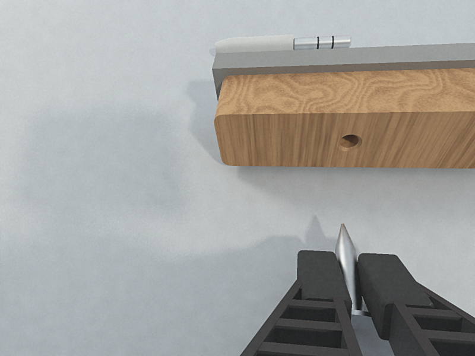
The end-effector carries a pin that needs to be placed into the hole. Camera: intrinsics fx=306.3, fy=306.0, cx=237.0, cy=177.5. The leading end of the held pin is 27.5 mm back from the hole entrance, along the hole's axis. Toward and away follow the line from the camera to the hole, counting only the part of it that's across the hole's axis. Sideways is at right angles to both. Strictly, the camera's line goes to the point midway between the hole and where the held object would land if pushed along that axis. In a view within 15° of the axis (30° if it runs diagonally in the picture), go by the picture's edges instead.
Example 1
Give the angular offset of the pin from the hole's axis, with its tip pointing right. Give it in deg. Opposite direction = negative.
1.3
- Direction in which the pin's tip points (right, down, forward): [0.12, -0.78, 0.61]
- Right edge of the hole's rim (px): (359, 141)
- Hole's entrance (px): (349, 143)
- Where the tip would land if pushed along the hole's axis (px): (333, 155)
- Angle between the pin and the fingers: 37.2°
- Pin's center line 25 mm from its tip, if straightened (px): (354, 313)

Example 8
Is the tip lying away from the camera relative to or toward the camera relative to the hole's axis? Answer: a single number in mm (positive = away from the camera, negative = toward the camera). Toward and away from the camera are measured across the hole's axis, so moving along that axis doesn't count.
5

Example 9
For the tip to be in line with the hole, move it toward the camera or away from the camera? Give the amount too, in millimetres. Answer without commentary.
Toward, 5 mm

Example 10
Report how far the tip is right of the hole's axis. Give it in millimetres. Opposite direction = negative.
-6
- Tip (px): (342, 224)
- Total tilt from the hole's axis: 1.4°
